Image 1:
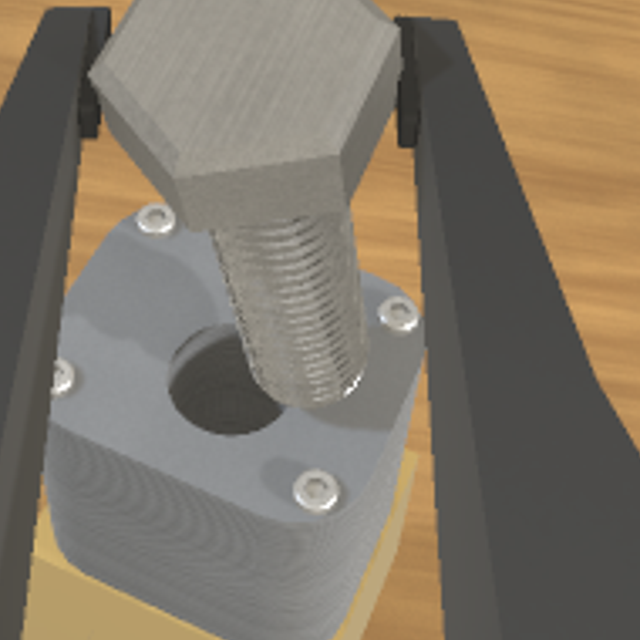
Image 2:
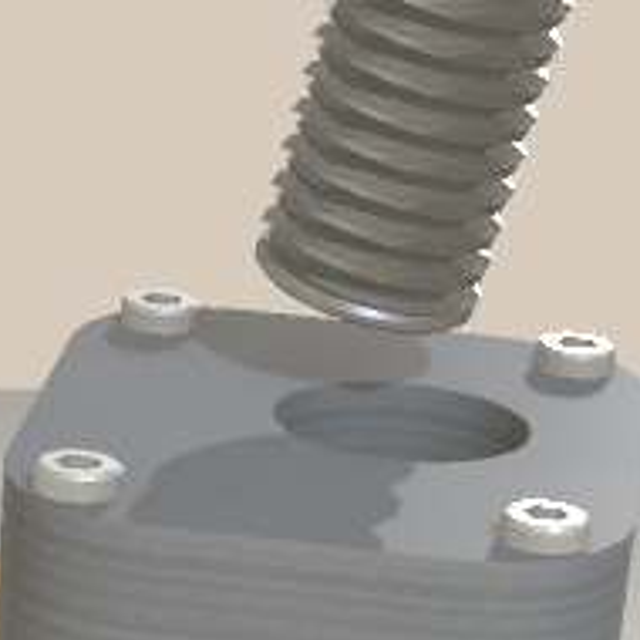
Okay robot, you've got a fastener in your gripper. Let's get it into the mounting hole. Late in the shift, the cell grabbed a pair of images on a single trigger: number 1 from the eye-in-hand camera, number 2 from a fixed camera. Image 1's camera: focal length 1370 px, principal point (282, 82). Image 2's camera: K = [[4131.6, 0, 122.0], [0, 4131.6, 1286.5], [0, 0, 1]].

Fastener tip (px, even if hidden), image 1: (309, 354)
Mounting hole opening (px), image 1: (231, 377)
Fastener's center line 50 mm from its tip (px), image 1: (264, 150)
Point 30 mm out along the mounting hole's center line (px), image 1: (235, 241)
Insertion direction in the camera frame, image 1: [-0.04, 0.69, 0.72]
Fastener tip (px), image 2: (362, 286)
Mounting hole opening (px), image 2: (402, 421)
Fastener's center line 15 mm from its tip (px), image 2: (426, 74)
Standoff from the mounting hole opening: 6.2 mm
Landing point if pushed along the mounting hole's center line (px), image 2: (353, 375)
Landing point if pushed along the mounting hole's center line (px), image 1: (306, 379)
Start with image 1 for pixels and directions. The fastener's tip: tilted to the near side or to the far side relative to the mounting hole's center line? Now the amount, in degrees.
Far side, 9 deg
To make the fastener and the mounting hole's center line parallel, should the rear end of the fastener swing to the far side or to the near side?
Far side
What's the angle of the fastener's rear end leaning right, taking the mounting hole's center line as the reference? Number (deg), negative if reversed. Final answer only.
-8
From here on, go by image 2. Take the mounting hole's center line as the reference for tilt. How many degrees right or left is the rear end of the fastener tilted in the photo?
11° right.
